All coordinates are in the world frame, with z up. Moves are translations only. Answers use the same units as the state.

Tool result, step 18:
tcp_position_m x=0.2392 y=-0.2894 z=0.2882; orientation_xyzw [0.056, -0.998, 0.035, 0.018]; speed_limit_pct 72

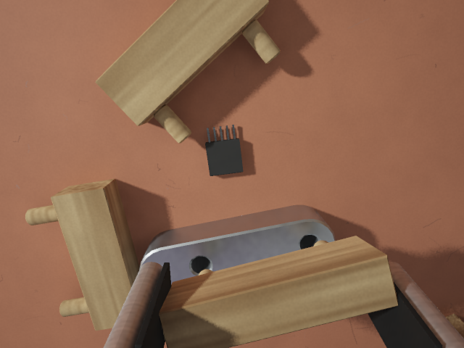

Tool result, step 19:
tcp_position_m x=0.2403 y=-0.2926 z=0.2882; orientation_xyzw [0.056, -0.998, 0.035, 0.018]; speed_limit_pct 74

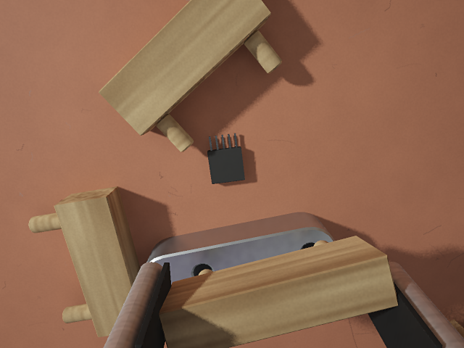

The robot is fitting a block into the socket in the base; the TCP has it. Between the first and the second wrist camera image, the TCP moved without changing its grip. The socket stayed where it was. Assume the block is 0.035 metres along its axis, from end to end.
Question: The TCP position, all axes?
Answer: x=0.2403 y=-0.2926 z=0.2882
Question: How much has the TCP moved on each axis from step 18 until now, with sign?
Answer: x=0.0011 y=-0.0032 z=0.0000
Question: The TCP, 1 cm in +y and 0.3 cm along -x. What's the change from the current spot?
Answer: x=-0.0030 y=0.0100 z=0.0000
